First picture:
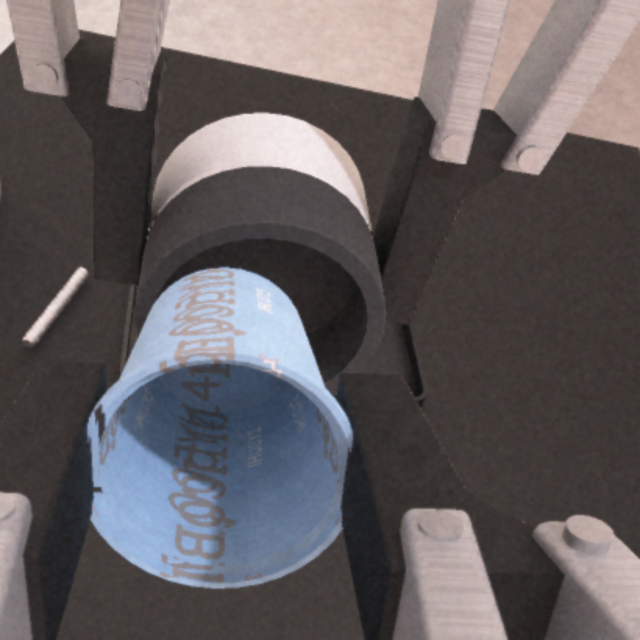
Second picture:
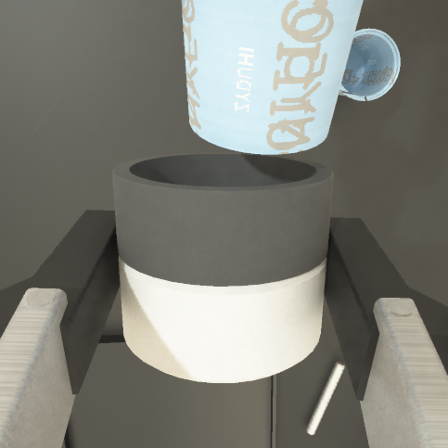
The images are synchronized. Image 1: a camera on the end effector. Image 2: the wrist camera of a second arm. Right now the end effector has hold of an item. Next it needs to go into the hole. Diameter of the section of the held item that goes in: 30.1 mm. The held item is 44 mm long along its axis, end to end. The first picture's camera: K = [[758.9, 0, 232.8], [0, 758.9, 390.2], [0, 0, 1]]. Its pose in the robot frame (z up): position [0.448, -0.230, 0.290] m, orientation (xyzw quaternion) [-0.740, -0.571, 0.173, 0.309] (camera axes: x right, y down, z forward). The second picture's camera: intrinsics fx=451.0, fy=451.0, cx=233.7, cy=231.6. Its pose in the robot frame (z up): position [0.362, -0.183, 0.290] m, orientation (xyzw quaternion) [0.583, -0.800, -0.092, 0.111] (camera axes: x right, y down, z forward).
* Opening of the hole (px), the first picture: x=259, y=327
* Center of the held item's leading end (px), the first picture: x=223, y=345
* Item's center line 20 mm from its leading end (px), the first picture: x=221, y=395
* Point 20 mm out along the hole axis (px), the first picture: x=260, y=400
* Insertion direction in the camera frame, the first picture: [0.01, -0.73, 0.69]
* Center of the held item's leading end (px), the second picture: x=258, y=122
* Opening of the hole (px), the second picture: x=223, y=167
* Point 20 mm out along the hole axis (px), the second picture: x=224, y=76
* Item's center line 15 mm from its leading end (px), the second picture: x=265, y=51
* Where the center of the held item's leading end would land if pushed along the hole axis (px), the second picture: x=257, y=170
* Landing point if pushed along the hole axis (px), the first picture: x=225, y=308

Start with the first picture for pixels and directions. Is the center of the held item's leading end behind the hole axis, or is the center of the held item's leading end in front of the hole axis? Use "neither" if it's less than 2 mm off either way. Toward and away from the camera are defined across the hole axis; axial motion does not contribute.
In front

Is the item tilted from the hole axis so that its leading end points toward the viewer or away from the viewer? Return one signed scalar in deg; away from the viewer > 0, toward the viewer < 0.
19

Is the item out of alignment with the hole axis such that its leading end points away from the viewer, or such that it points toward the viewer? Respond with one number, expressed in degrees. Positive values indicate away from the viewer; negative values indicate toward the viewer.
19

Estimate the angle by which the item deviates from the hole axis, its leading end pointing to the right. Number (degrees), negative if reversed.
-1

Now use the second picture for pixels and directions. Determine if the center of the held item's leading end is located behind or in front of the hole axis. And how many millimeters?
3.5 mm in front
